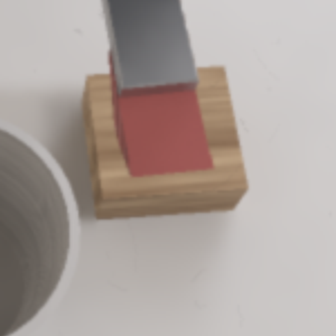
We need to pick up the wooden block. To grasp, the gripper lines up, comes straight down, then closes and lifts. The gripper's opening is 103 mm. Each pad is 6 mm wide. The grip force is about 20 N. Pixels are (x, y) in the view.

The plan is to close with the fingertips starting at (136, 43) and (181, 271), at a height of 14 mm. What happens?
It's held firmly, and lifts cleanly.
